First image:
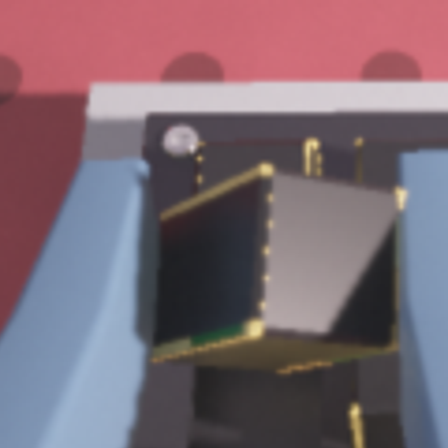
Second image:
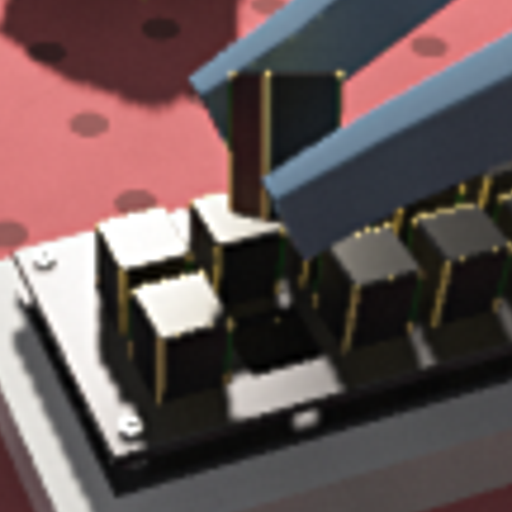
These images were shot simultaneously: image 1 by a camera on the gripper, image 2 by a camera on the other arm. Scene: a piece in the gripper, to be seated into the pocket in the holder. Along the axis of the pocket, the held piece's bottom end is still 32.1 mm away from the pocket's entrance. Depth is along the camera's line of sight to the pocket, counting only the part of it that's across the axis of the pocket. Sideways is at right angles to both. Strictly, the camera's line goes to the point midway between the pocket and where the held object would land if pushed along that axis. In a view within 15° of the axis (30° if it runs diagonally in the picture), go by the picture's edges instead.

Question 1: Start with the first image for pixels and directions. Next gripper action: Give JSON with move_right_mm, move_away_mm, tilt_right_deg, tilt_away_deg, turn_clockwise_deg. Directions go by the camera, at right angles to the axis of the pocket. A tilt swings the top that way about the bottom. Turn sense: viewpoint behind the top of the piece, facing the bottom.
{"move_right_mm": 0.3, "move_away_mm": -1.0, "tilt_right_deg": -25, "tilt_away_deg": 24, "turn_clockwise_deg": 1}
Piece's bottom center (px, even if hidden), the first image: (219, 294)
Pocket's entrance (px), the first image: (257, 390)
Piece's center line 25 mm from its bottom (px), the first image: (333, 258)
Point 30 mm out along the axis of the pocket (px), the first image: (227, 308)
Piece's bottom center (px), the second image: (283, 217)
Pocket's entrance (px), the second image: (272, 340)
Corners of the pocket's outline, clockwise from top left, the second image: (219, 323), (292, 303), (327, 357), (251, 378)
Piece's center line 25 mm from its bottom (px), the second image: (285, 72)
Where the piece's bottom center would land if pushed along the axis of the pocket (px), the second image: (270, 343)
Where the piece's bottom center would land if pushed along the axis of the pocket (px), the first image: (252, 384)
